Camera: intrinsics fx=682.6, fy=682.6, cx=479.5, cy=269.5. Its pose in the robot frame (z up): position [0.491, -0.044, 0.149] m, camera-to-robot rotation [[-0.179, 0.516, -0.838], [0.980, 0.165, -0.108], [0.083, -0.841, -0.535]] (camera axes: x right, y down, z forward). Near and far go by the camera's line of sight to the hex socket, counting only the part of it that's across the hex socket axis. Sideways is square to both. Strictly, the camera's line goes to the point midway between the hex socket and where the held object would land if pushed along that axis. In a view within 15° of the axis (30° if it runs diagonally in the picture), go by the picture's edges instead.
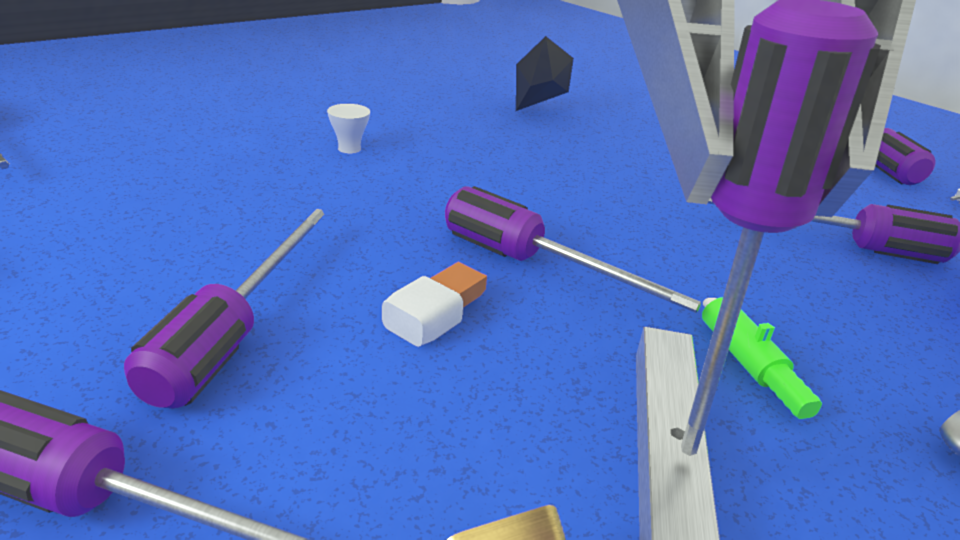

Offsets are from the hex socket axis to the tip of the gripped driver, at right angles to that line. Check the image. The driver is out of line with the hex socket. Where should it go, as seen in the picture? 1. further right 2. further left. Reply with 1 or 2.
2

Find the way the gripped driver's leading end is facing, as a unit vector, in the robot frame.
[-0.01, 0.04, -1.00]

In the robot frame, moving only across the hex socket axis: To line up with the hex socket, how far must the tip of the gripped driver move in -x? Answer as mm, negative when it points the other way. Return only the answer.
+9

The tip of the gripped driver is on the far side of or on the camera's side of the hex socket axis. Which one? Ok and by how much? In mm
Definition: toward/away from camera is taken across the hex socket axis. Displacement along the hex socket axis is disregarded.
Camera's side, 9 mm

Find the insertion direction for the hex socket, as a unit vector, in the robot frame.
[0.00, 0.00, -1.00]

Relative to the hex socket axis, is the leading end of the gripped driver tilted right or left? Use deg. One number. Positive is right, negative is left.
+2
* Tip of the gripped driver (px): (688, 450)
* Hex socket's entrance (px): (678, 433)
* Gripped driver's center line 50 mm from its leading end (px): (734, 294)
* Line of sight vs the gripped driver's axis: 46 deg
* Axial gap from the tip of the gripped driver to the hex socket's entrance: 3 mm
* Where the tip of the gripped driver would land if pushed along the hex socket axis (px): (685, 459)
